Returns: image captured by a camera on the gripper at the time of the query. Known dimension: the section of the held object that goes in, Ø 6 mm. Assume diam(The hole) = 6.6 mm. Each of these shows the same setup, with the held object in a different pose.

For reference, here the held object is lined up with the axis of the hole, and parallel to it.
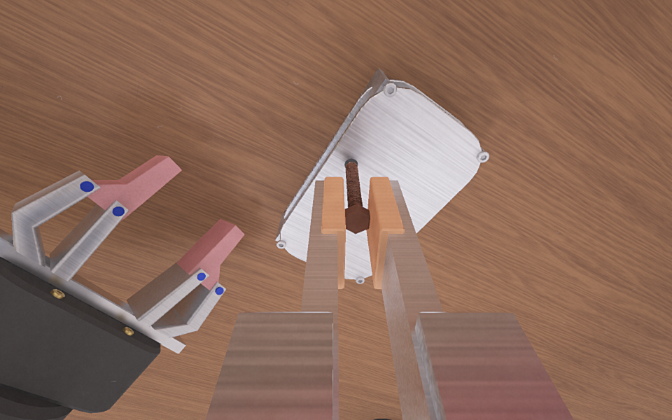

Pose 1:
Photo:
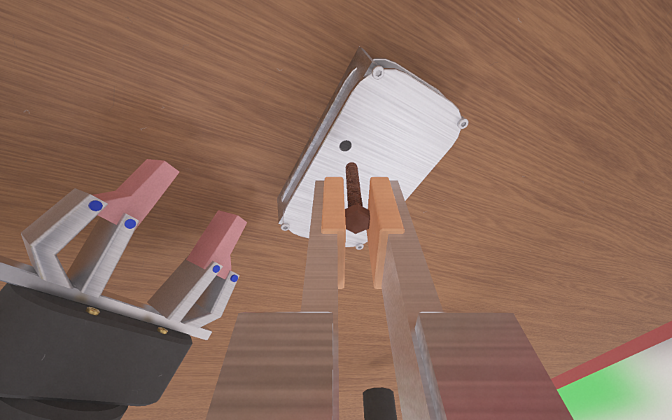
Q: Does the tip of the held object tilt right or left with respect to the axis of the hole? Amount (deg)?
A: Right, 7°
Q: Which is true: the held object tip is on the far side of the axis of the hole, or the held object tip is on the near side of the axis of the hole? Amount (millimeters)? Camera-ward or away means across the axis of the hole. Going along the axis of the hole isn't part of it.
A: Far side, 2 mm
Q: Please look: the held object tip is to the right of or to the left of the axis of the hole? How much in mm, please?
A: Left, 1 mm
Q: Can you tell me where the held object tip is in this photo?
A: (351, 167)

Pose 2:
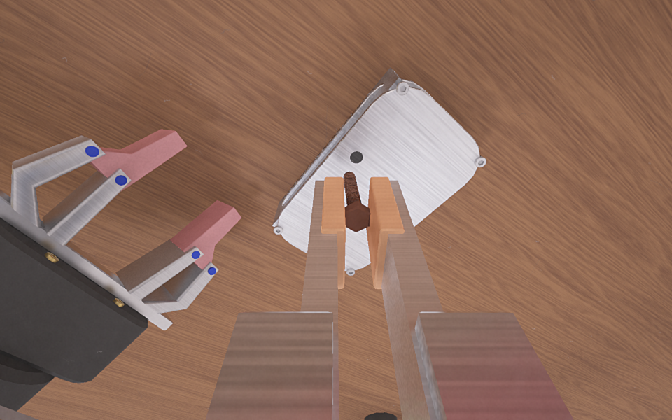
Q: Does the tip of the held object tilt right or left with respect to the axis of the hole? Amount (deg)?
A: Left, 2°
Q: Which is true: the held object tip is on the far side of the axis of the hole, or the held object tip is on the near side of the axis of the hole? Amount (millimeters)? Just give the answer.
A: Far side, 5 mm
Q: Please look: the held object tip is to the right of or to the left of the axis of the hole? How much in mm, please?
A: Left, 5 mm
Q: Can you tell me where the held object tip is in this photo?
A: (349, 176)

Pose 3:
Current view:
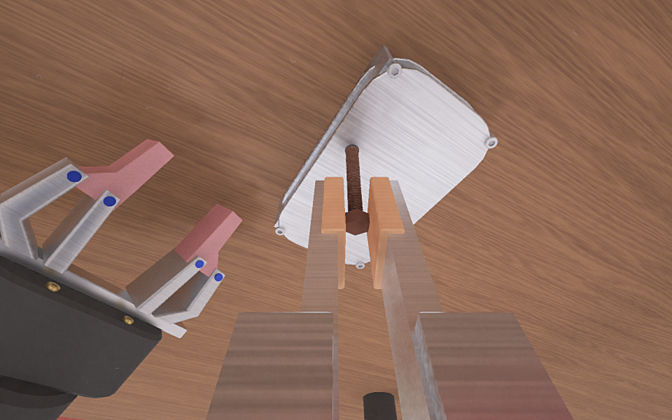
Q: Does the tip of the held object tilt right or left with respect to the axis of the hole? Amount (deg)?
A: Right, 1°
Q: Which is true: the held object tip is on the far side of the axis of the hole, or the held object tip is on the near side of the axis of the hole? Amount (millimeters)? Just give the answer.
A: 0 mm
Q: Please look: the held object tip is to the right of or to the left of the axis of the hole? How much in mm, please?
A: 0 mm
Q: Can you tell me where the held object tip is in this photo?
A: (351, 151)

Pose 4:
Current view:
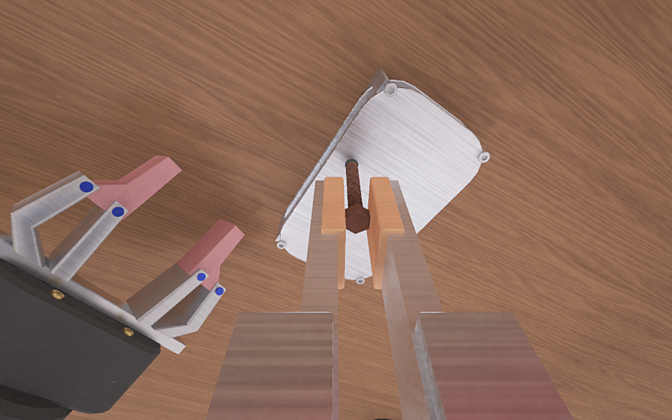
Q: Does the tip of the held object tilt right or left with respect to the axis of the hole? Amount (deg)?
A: 0°
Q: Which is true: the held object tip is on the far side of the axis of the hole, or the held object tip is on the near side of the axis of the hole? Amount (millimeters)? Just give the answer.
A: 0 mm
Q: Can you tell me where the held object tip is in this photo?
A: (351, 167)

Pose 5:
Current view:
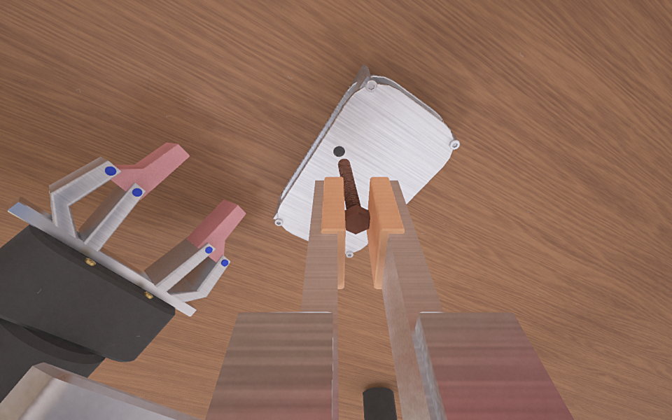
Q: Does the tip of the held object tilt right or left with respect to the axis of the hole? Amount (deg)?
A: Left, 5°
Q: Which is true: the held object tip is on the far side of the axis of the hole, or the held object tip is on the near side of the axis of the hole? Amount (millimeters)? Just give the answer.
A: Near side, 6 mm
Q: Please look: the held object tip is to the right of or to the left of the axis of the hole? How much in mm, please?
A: Right, 2 mm
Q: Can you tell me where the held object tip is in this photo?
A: (343, 163)
